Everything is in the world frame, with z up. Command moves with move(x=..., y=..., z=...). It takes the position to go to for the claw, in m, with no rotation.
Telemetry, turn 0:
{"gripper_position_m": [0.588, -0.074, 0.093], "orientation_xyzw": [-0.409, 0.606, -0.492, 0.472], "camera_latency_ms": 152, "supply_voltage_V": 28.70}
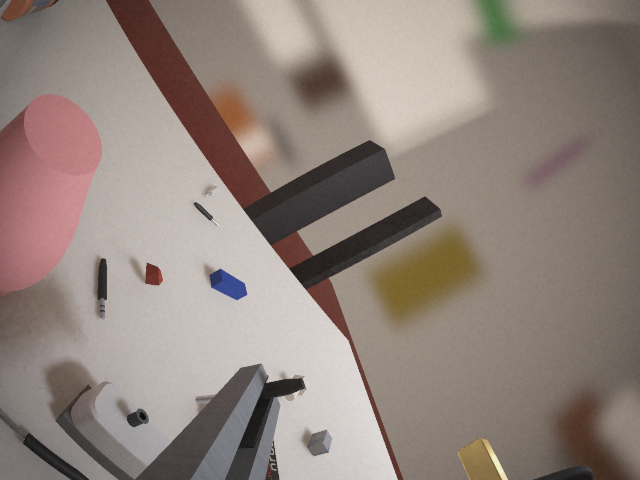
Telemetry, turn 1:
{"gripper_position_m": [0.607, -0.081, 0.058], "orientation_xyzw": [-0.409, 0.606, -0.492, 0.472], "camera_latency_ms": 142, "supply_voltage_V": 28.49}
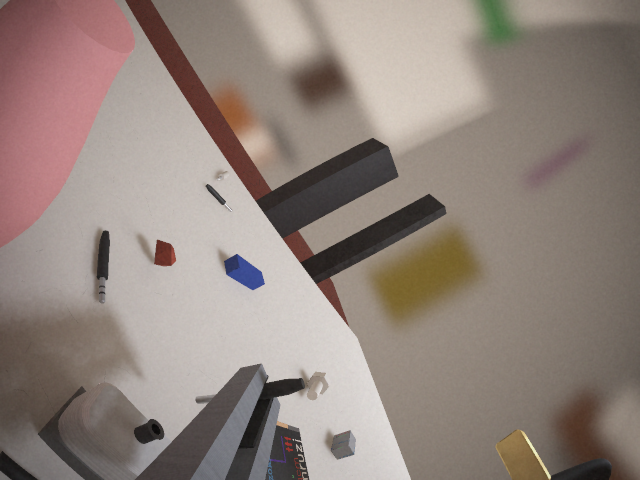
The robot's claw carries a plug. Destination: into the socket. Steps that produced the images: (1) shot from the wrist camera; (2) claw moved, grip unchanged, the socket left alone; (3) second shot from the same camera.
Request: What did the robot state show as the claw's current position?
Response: [0.607, -0.081, 0.058]
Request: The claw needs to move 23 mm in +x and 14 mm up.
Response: move(x=0.630, y=-0.081, z=0.072)
